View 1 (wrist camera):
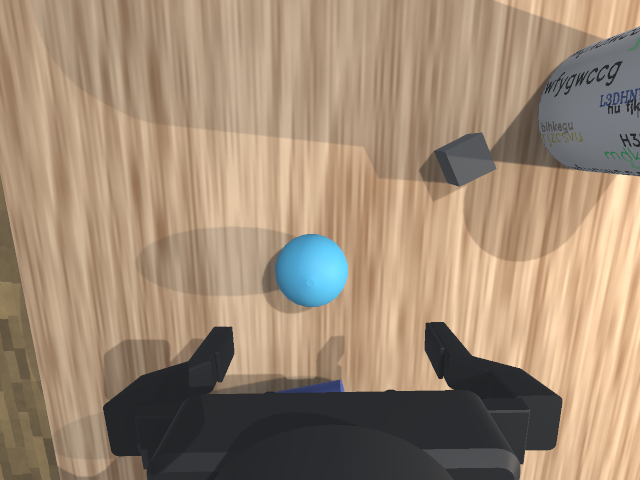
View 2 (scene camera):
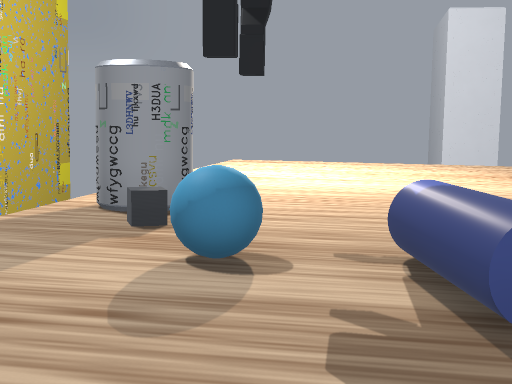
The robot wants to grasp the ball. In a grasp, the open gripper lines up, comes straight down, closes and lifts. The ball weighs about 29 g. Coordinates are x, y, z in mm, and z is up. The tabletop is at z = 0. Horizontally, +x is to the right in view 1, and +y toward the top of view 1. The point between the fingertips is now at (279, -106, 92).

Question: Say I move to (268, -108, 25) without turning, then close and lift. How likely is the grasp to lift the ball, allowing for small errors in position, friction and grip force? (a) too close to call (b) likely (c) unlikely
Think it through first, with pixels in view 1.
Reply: Open fingertips: (241, 289) and (377, 286)
Their height above the table: 25 mm
Way in: clear.
The fingers overlap it by 20 mm from their tips.
Width at the pads: 43 mm
Once gripped, the pads press on it about 20° from head-on.
Weight: about 29 g
Center of mass: (311, 270), 10 mm horizontally from the middle of where it's gripped
The pads can hold that.
Answer: b

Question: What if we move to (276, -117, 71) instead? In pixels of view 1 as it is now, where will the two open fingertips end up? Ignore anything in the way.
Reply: (238, 339) and (406, 336)

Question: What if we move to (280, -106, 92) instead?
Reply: (235, 339) and (426, 336)

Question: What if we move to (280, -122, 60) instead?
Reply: (251, 336) and (409, 333)

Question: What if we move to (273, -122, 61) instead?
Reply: (238, 337) and (396, 334)

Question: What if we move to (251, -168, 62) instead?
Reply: (202, 411) and (352, 409)

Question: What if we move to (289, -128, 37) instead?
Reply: (272, 326) and (414, 323)

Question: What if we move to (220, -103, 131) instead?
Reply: (39, 385) and (282, 381)

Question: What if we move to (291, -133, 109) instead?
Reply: (257, 417) and (459, 414)
